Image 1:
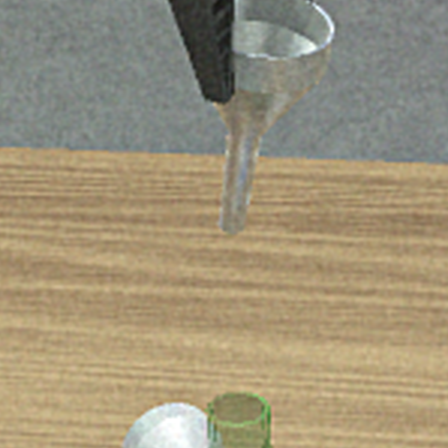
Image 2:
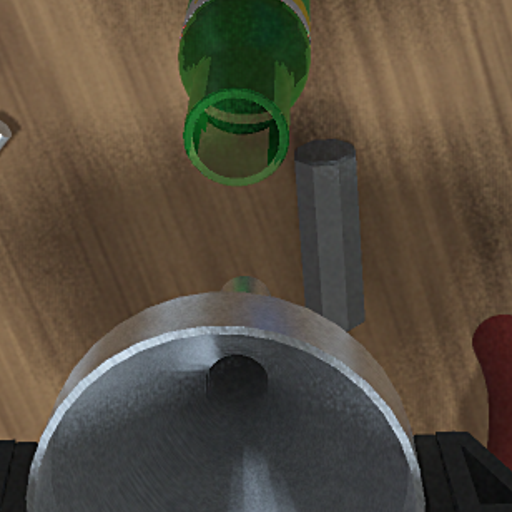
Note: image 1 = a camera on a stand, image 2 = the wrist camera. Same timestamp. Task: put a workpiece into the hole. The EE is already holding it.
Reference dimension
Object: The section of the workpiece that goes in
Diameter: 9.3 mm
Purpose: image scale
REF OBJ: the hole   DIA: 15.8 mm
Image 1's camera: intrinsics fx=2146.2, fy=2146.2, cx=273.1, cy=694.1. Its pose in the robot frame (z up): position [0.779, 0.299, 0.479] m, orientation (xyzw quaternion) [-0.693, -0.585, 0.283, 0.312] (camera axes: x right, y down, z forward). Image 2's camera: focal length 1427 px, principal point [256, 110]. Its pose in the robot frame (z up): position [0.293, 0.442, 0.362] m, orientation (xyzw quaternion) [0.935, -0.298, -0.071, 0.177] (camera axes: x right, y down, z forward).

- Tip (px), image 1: [231, 226]
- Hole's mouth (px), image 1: [238, 408]
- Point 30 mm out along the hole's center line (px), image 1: [234, 321]
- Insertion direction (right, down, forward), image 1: [0.03, 0.76, 0.64]
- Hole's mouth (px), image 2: [236, 138]
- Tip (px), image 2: [244, 301]
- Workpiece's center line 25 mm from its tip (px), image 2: [238, 367]
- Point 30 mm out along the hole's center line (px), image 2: [228, 211]
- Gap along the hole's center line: 63.6 mm
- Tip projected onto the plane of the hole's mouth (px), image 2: [257, 126]
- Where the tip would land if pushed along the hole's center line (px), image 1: [239, 416]
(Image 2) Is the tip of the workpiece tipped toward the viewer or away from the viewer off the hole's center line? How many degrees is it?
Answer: Away, 11°
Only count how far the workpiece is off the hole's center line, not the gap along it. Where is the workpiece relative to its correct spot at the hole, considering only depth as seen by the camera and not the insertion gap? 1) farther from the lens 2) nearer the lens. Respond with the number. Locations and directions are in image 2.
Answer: 2
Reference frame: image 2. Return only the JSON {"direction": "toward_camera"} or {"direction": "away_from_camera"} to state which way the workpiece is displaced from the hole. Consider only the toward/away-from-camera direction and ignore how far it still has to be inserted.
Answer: {"direction": "toward_camera"}
